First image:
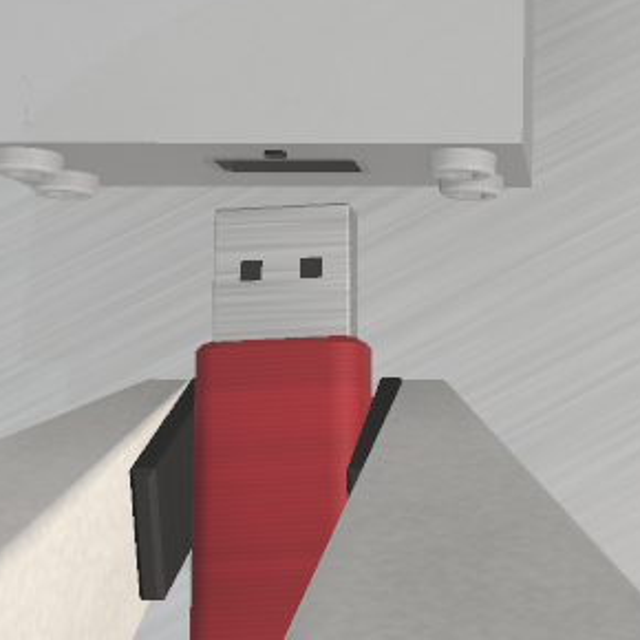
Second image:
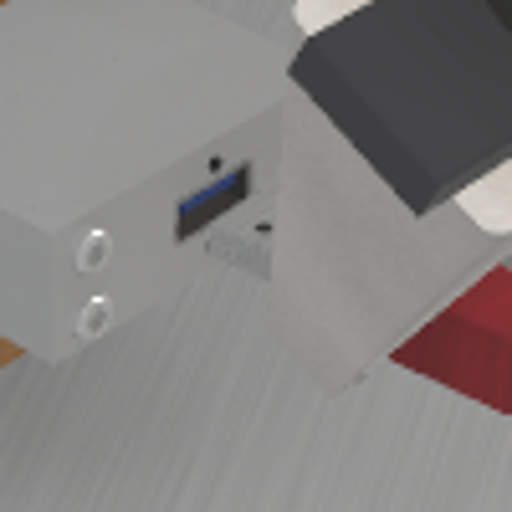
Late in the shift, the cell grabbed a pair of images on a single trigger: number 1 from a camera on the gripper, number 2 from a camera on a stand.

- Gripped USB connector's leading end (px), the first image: [287, 210]
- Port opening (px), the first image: [288, 165]
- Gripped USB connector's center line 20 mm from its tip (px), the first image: [285, 437]
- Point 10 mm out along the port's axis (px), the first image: [282, 275]
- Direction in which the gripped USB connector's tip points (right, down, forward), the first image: [-0.05, -0.96, 0.26]
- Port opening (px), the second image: [213, 202]
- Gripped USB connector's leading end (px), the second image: [238, 217]
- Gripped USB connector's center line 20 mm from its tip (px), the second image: [373, 279]
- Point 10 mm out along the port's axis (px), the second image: [276, 235]
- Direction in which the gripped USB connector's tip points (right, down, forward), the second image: [-0.79, -0.43, 0.43]
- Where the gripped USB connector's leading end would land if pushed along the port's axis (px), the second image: [213, 203]
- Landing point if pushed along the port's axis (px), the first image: [289, 166]
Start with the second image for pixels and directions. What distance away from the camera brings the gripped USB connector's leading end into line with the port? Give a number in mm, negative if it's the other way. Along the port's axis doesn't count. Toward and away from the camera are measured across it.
-0.2
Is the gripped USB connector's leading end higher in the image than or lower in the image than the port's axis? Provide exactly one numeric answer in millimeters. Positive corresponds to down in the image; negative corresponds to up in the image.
0.1
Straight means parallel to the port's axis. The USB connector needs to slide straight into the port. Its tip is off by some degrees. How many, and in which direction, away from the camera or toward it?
2 degrees, toward the camera.
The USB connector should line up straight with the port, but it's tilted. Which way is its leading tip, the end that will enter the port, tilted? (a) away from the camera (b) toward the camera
b
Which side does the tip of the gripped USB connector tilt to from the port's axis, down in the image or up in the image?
Down
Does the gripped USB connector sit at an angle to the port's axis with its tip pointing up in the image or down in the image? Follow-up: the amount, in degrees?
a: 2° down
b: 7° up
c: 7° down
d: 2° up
a
